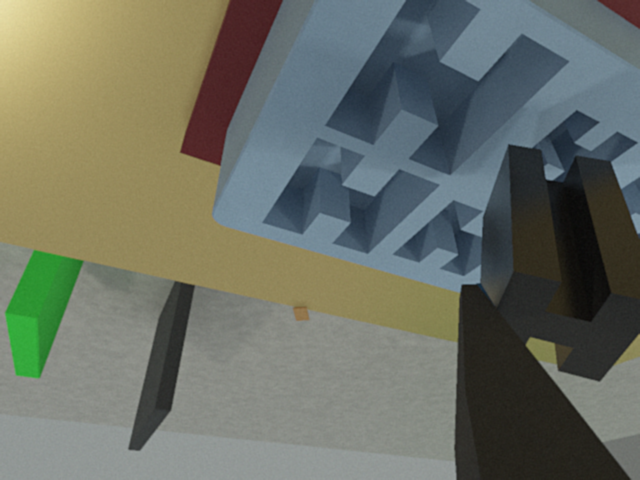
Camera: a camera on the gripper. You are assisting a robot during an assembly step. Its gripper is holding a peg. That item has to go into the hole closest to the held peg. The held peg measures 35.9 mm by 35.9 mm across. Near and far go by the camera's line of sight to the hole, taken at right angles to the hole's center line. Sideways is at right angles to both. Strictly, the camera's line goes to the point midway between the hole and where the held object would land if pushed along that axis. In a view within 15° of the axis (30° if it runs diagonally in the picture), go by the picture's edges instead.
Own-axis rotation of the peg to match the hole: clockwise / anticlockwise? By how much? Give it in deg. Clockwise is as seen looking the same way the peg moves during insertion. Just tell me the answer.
27° clockwise
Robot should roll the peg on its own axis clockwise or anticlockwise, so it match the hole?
clockwise
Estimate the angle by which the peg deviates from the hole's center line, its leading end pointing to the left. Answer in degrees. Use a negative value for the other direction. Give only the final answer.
-6
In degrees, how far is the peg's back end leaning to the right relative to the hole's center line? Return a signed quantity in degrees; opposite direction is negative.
-6
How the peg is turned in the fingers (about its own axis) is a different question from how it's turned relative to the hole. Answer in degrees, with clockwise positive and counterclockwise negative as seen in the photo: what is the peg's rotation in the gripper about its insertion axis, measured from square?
+2°
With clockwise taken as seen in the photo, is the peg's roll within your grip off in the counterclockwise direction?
No
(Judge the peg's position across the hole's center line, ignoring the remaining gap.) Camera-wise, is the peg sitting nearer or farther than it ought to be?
nearer
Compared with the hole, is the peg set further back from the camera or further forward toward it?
Further forward
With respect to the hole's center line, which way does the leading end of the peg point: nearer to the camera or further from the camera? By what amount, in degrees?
20° further
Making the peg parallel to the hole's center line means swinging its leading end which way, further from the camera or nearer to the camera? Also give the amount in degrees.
20° nearer
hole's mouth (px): (569, 157)
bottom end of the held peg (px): (541, 191)
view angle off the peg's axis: 34°
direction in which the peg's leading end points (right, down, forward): [0.29, -0.62, 0.73]
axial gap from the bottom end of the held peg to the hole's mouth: 22 mm
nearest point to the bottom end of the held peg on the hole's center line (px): (587, 195)
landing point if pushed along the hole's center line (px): (526, 153)
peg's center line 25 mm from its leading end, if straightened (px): (561, 242)
